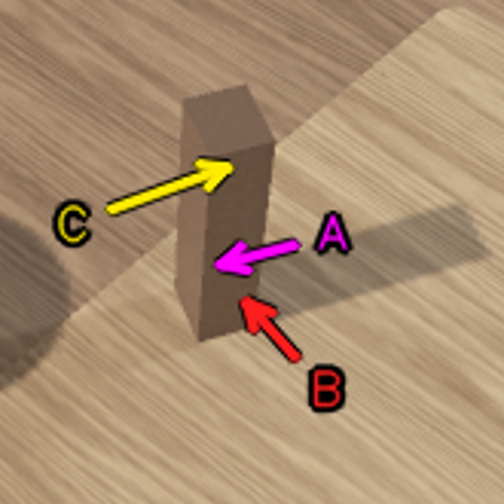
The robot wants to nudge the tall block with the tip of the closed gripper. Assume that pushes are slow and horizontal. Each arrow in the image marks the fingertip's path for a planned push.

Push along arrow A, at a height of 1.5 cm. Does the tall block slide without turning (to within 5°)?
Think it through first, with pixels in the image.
The push goes from (294, 245) to (221, 264).
In the image, it goes mostly left.
The center of mass is at (220, 221). Projected to the push's height, it's at (215, 281).
The push's line passes above the center of mass.
Pushing left, above the center of mass, turns it counterclockwise.
Answer: No.
